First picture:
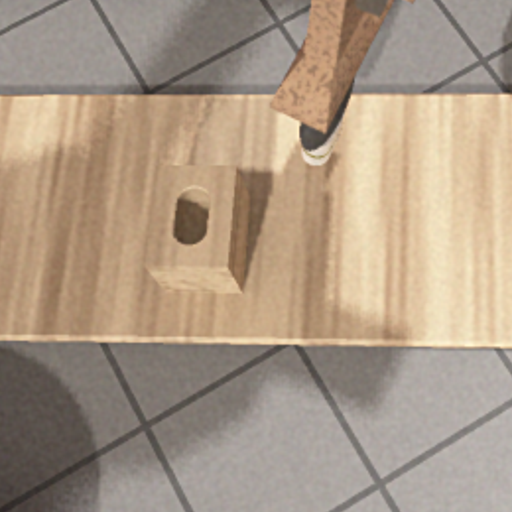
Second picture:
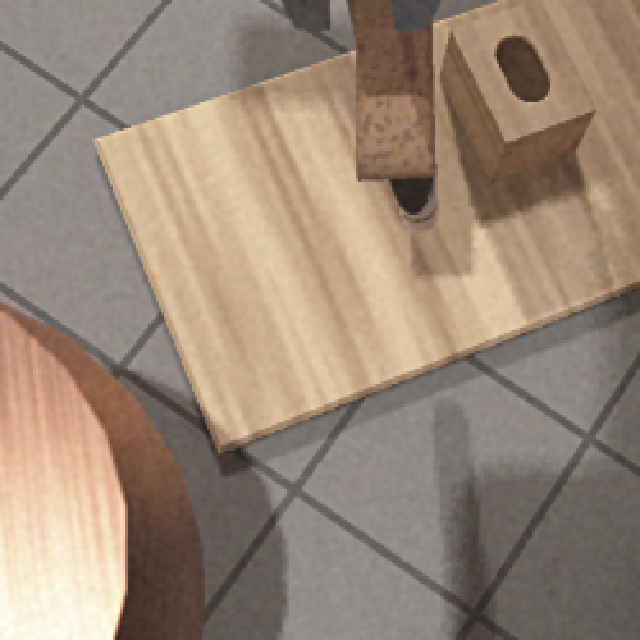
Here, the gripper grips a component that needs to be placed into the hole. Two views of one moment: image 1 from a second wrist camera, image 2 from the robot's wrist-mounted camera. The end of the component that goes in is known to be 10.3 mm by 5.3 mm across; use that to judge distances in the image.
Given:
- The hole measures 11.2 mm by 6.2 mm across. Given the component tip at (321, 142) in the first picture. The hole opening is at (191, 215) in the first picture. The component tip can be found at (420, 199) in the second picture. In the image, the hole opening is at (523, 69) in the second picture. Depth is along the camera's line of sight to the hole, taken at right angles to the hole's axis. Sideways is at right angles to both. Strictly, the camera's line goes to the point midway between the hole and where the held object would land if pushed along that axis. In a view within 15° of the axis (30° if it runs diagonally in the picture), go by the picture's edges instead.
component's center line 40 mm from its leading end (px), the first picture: (336, 36)
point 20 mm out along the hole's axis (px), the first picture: (163, 167)
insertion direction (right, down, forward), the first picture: [0.06, 0.36, 0.93]
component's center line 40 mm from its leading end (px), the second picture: (391, 58)
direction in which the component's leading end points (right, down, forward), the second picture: [0.11, 0.28, 0.95]
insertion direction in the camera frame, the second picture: [-0.08, 0.28, 0.96]
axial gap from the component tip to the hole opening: 0.14 cm
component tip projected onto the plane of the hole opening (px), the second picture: (419, 203)
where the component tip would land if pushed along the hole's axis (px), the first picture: (322, 145)
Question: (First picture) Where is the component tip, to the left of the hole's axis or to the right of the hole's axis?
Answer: right
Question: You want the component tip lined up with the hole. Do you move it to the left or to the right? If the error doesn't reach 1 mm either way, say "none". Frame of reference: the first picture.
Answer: left
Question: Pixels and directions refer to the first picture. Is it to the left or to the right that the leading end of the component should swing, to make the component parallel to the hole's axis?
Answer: right
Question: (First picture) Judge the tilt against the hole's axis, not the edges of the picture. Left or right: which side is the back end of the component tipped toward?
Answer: Right
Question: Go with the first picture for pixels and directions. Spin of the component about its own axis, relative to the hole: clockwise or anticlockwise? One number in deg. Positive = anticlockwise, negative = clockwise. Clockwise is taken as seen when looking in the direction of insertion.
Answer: -22
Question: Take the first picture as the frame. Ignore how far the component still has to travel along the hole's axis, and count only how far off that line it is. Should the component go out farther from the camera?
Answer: No
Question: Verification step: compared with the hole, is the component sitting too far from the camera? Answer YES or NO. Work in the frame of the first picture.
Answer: YES
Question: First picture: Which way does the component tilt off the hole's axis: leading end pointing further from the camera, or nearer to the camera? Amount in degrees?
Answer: further, 8°
